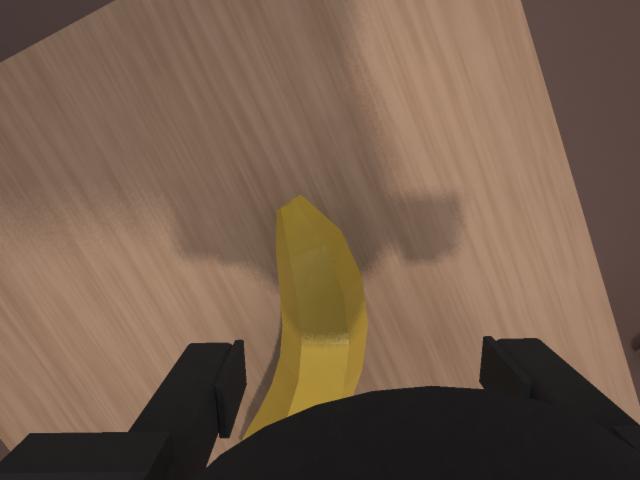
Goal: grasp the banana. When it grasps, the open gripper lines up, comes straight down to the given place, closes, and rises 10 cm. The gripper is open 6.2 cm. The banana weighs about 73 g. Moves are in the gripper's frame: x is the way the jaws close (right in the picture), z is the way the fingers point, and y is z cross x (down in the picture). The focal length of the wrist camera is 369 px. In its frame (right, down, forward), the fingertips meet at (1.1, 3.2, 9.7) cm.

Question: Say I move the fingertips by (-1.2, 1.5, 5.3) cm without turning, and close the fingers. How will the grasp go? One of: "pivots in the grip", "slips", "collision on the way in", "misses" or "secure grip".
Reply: secure grip

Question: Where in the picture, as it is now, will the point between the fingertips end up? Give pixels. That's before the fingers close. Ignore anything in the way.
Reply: (318, 322)

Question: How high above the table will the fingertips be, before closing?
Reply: 1.1 cm
